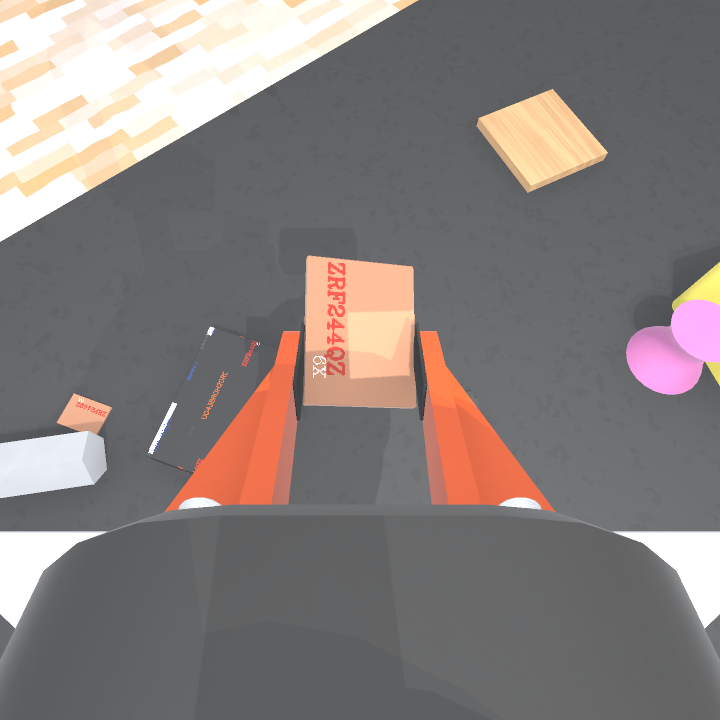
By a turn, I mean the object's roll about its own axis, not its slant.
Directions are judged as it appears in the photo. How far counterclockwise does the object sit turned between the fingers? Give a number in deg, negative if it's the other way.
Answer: -15

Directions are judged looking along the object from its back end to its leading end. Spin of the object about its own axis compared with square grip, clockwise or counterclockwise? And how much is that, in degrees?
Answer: Clockwise, 15°

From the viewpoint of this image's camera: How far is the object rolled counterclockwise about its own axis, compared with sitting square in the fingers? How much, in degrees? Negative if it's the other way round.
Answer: -15

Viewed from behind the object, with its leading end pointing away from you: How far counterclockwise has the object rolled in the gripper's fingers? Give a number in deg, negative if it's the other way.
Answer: -15
